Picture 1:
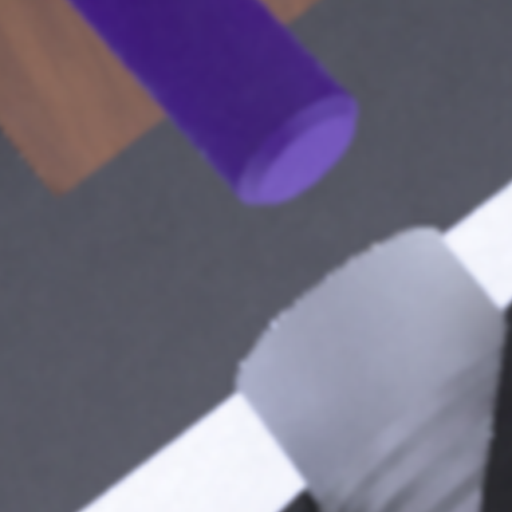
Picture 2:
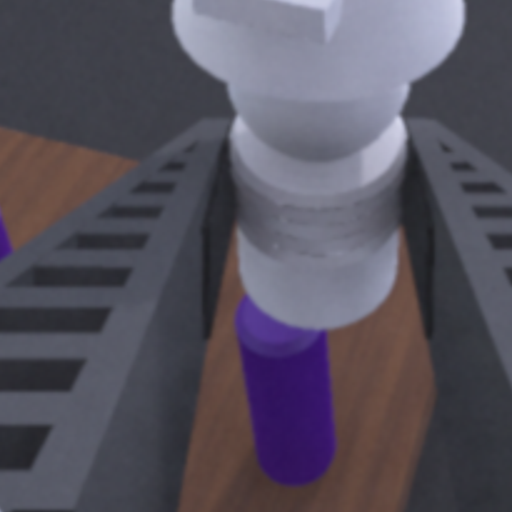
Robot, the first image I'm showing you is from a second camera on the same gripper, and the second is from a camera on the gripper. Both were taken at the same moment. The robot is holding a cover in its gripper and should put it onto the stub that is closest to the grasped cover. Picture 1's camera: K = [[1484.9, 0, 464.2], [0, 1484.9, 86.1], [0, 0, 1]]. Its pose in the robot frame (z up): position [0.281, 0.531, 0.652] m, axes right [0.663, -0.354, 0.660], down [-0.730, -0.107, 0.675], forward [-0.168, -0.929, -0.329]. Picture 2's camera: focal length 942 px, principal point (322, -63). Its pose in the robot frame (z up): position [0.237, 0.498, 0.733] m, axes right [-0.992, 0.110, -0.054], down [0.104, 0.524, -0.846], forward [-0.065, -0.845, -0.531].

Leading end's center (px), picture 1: (339, 311)
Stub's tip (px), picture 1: (307, 160)
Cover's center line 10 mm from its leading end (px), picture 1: (402, 391)
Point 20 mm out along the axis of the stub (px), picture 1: (437, 303)
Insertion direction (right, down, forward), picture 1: [-0.66, -0.68, 0.33]
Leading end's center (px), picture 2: (318, 261)
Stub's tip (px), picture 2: (279, 310)
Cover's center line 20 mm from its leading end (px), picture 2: (318, 170)
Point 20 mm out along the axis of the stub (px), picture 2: (269, 228)
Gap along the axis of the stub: 14.1 mm
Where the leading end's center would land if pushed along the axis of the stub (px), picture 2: (322, 317)
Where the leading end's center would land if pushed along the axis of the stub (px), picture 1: (251, 209)
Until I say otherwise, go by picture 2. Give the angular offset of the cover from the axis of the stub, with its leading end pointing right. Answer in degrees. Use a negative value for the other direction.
-3.2
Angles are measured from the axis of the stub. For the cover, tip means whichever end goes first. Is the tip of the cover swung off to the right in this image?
No.
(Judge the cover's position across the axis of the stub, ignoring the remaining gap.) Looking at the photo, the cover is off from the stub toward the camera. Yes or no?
Yes
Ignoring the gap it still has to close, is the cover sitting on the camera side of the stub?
Yes
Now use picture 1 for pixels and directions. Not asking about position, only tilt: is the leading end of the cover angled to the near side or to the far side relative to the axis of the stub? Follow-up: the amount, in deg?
0.6° to the near side
